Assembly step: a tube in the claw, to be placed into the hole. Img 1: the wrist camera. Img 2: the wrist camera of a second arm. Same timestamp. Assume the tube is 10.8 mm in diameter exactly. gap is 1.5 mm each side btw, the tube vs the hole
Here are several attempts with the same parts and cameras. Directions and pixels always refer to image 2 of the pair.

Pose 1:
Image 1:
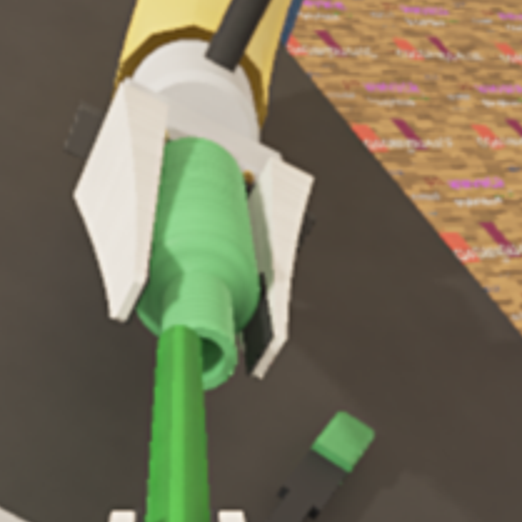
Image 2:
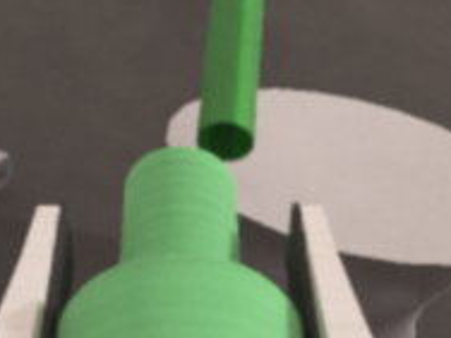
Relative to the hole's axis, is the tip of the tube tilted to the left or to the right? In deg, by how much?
Left, 6°
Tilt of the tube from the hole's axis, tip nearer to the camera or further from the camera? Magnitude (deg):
Further, 10°
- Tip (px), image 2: [225, 142]
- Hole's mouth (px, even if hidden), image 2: [179, 189]
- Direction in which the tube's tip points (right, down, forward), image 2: [-0.09, 0.77, -0.63]
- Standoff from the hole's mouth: 7 mm

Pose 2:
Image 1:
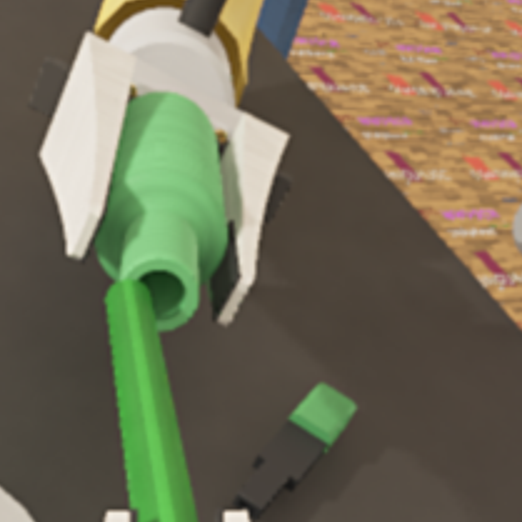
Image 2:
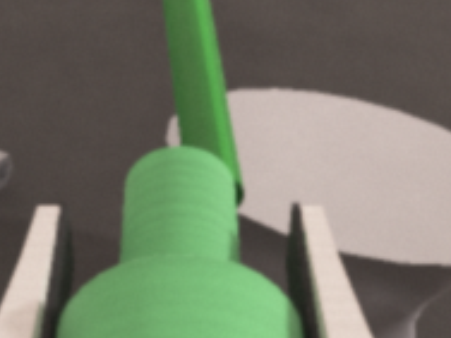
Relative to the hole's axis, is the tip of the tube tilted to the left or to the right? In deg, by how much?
Right, 4°
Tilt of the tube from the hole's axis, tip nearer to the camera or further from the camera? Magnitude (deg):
Further, 4°
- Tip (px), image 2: [215, 197]
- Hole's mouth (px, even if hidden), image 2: [179, 189]
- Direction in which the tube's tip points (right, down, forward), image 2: [0.08, 0.71, -0.70]
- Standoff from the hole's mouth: 2 mm

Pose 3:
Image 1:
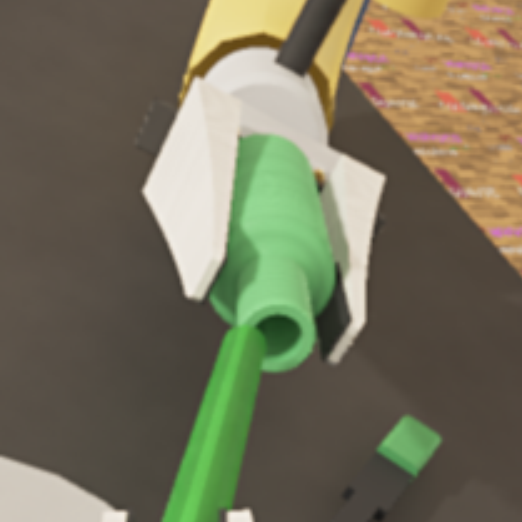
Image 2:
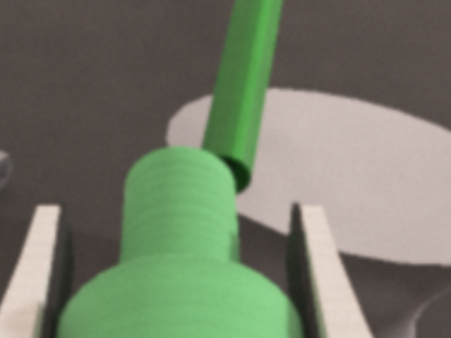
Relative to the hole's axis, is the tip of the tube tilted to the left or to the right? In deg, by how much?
Left, 10°
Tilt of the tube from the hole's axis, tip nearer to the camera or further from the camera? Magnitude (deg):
Further, 4°
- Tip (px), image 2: [223, 176]
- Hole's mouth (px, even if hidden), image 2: [179, 189]
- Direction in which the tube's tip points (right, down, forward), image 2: [-0.17, 0.70, -0.69]
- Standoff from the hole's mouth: 7 mm

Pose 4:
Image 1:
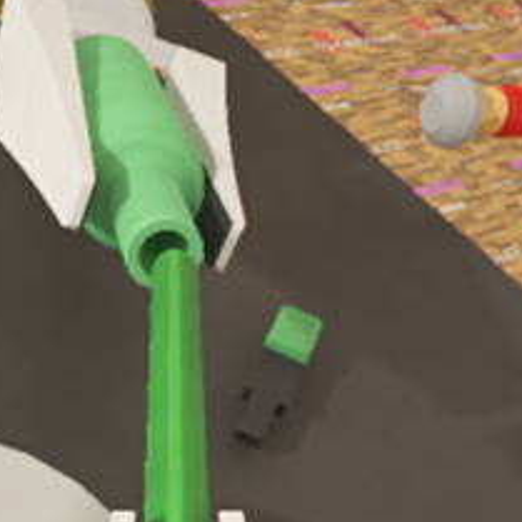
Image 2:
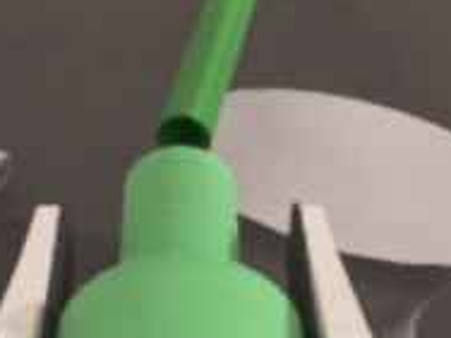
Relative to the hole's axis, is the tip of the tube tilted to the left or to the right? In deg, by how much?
Left, 11°
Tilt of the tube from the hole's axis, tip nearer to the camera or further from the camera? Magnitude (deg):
Nearer, 2°
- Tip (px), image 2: [183, 138]
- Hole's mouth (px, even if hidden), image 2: [179, 189]
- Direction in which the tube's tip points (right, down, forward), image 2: [-0.19, 0.62, -0.76]
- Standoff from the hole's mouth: 13 mm

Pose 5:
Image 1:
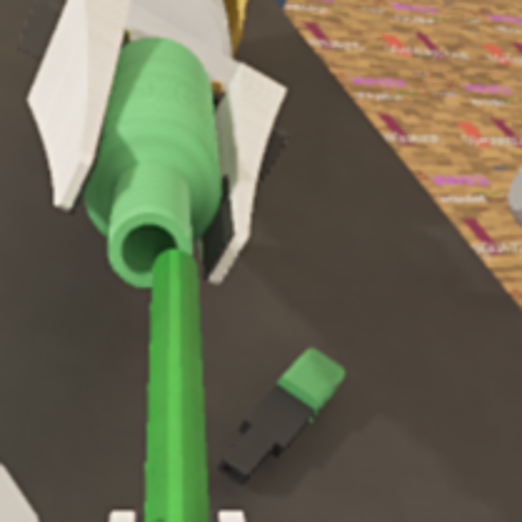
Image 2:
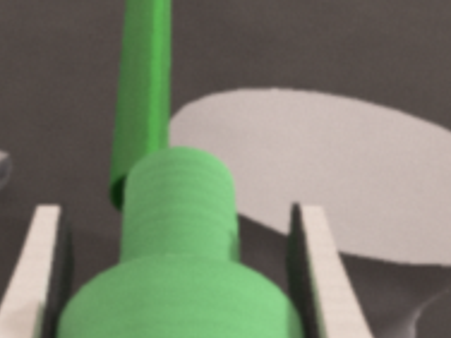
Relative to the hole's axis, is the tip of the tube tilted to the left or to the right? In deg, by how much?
0°
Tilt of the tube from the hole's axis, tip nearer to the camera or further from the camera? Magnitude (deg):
0°
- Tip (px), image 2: [138, 195]
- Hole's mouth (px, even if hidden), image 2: [179, 189]
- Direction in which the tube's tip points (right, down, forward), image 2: [0.00, 0.66, -0.75]
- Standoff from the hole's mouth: 0 mm

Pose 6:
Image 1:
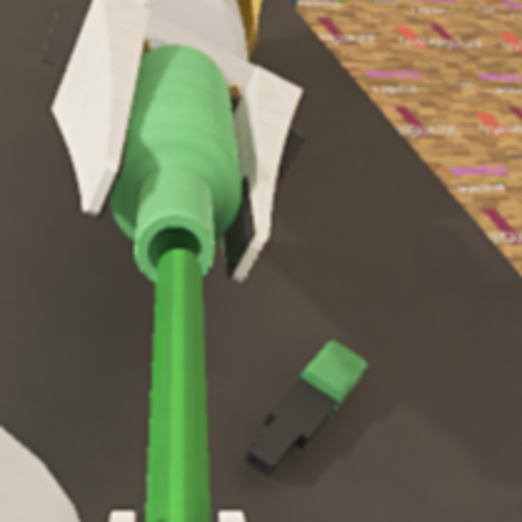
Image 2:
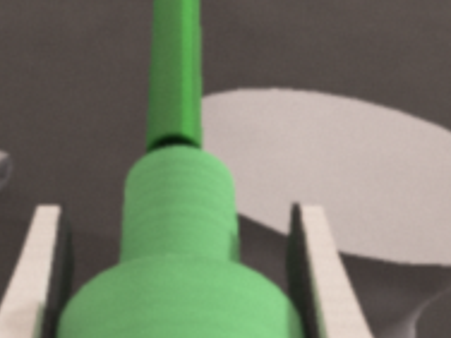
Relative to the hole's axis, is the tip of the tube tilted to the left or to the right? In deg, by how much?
0°
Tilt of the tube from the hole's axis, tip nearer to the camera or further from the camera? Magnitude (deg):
0°
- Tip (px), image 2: [174, 156]
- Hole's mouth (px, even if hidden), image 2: [179, 189]
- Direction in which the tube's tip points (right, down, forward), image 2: [0.00, 0.65, -0.76]
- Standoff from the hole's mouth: 10 mm
